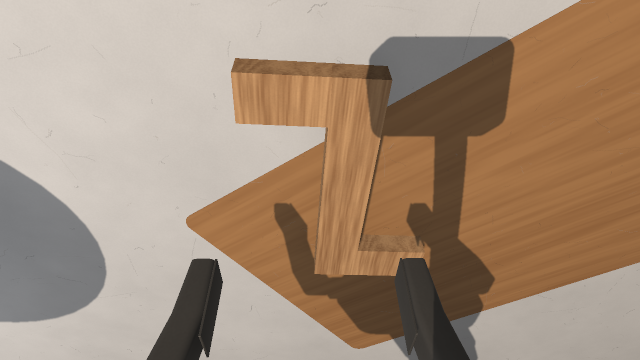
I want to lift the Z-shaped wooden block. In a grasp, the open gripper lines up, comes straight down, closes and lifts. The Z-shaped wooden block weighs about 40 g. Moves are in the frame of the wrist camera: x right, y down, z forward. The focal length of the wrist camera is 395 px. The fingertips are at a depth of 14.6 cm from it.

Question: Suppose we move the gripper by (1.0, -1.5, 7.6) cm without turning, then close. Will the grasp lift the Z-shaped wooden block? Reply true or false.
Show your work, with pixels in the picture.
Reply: Open fingertips: (272, 213) and (388, 212)
Their height above the table: 0.6 cm
Way in: clear.
The fingers overlap it by 0.7 cm from their tips.
Width at the pads: 2.5 cm
Once gripped, the pads press on it head-on.
Weight: about 40 g
Center of mass: (344, 189), 1.8 cm horizontally from the middle of where it's gripped
The pads can hold that.
Answer: true
